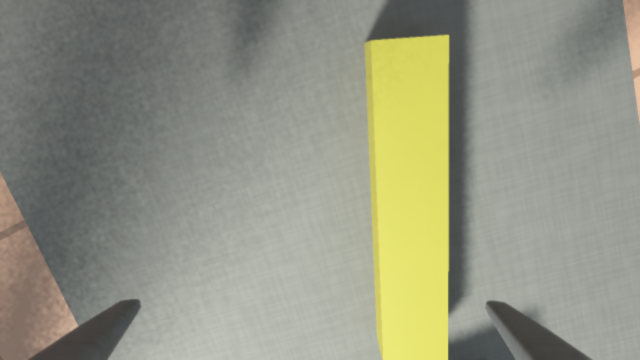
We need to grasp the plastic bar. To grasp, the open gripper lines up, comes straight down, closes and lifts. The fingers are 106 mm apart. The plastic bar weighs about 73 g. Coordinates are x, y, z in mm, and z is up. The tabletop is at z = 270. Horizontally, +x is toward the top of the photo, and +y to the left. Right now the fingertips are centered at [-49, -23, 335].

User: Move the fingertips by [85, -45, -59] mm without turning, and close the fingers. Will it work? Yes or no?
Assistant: No

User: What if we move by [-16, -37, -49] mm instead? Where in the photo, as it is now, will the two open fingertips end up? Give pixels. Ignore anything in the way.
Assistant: [277, 278] and [528, 280]

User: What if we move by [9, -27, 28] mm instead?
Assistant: [204, 328] and [639, 330]

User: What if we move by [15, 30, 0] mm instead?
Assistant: [34, 260] and [390, 262]

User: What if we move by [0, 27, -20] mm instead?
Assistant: [82, 275] and [386, 277]
